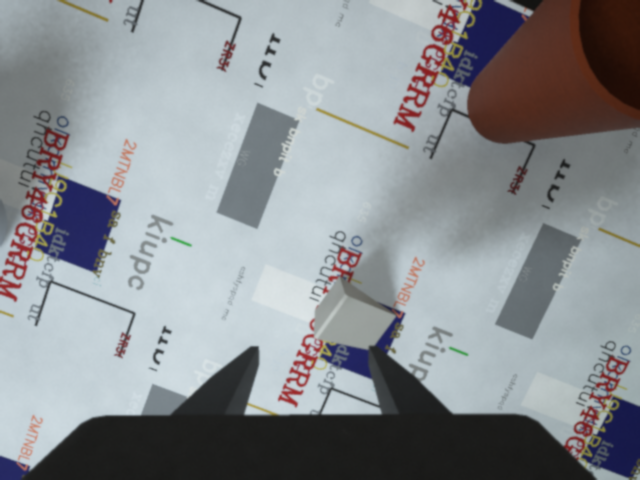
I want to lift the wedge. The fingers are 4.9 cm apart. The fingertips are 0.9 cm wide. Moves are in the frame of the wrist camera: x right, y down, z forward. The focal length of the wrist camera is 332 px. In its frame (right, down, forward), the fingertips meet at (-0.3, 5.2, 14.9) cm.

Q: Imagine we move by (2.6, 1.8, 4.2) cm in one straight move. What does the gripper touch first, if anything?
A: Nothing

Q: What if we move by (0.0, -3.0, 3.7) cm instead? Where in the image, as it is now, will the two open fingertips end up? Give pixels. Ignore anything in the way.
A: (271, 279) and (358, 279)

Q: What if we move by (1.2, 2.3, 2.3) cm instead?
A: (291, 383) and (385, 383)

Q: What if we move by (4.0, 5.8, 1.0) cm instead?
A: (347, 469) and (449, 468)

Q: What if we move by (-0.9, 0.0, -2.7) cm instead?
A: (221, 380) and (354, 379)
